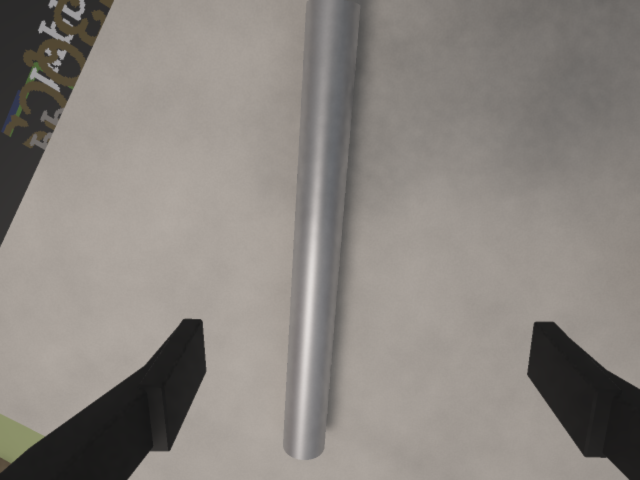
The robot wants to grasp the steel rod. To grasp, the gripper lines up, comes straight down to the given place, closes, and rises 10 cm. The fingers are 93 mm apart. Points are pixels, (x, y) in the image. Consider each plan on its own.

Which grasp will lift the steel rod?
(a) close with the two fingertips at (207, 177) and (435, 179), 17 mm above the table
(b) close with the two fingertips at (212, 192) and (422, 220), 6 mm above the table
(b)

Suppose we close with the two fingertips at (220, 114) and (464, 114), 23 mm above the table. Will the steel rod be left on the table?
Yes.

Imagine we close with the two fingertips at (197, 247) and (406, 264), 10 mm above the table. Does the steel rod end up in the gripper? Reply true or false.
true

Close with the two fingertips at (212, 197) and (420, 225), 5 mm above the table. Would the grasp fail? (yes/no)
no

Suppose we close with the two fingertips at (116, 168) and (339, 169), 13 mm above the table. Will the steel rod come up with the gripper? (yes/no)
no

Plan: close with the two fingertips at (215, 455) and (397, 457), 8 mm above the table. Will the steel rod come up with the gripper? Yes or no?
No

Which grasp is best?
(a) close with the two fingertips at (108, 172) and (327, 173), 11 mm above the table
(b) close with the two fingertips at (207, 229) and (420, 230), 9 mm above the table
(b)
